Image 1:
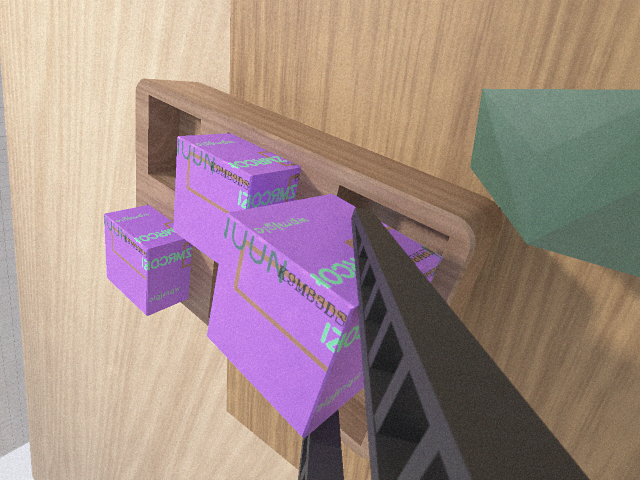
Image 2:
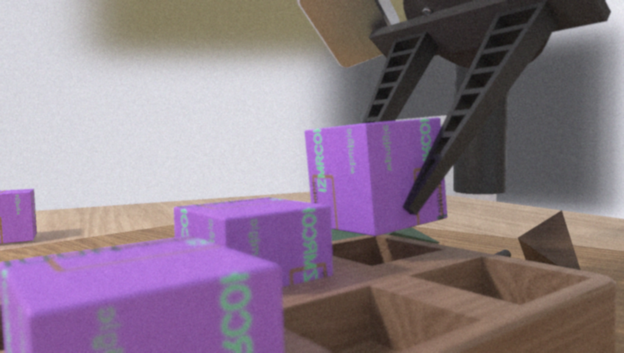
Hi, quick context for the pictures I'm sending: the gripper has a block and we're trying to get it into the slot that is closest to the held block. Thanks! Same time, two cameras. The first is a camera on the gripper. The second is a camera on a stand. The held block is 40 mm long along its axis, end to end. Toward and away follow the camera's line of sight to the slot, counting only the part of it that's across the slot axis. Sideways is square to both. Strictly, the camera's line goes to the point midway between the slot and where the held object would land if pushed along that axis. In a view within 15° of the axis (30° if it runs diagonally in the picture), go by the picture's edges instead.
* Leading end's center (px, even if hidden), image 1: x=362, y=277
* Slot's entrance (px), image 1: x=372, y=262
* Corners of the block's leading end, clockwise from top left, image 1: x=334, y=195, x=441, y=257, x=391, y=360, x=305, y=292
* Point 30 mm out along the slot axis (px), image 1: x=316, y=295
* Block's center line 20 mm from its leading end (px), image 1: x=320, y=297
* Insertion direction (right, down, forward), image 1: [0.61, -0.25, 0.76]
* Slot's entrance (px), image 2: x=373, y=249
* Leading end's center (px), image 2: x=378, y=222
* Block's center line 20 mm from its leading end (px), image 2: x=374, y=173
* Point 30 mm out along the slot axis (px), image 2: x=372, y=175
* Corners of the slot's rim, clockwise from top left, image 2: x=306, y=248, x=375, y=236, x=444, y=249, x=371, y=266
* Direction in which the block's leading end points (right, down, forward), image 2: [0.09, 0.99, 0.08]
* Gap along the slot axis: 10.6 mm
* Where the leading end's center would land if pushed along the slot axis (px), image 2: x=379, y=248
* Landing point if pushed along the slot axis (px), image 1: x=379, y=266
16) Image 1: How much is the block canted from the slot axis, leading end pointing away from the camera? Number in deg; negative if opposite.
-0.5
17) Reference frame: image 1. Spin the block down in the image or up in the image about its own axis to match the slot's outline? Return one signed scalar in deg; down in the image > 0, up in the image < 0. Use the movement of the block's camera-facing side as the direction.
-2.0
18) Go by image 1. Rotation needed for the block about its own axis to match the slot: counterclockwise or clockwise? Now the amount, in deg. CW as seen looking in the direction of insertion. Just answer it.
2.0° counterclockwise
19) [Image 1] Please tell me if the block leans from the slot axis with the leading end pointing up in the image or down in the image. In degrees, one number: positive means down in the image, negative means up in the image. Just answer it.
3.8
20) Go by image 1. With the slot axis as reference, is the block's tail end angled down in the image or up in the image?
Up
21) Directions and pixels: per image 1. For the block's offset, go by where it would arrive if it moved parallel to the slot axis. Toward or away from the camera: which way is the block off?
Toward the camera
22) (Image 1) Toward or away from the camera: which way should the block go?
Away from the camera
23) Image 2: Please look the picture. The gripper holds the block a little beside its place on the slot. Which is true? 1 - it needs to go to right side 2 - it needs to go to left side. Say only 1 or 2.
2
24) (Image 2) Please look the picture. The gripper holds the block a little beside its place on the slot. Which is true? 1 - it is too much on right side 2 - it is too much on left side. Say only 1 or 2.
1
